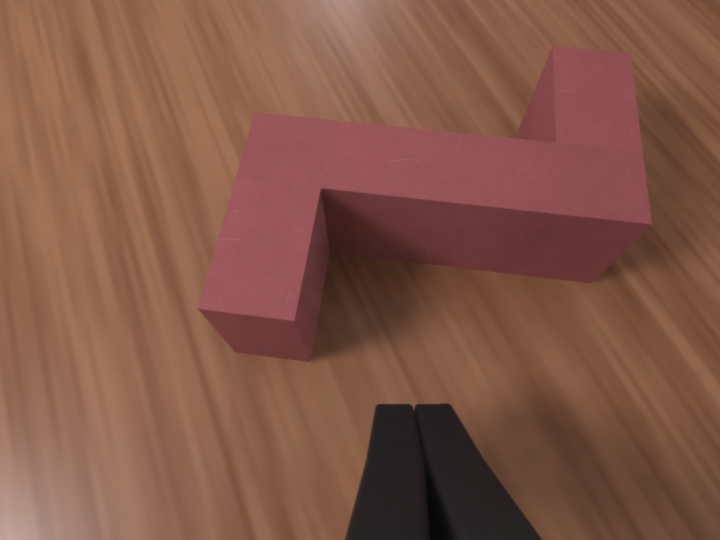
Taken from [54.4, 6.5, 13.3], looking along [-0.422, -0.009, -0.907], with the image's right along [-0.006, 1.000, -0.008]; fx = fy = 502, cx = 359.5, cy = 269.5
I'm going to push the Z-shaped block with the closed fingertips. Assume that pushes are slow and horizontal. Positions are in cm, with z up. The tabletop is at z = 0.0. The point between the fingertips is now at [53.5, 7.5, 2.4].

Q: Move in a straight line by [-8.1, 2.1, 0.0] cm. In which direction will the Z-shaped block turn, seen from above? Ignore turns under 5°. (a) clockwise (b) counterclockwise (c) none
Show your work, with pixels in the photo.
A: The push goes from [413, 454] to [478, 139].
In the photo, it goes mostly up.
The center of mass is at [432, 202]. Projected to the push's height, it's at [435, 188].
The push's line passes right of the center of mass.
Pushing up, right of the center of mass, turns it counterclockwise.
Answer: b
